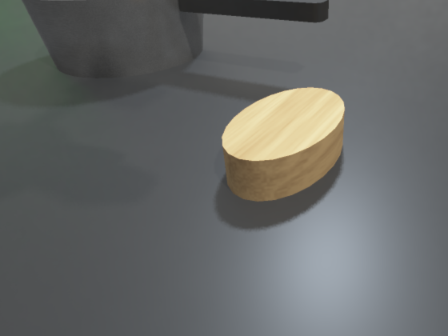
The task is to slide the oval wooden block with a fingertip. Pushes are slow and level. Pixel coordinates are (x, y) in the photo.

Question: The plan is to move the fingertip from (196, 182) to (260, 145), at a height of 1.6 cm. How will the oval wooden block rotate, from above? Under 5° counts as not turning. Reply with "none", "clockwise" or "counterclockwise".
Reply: none
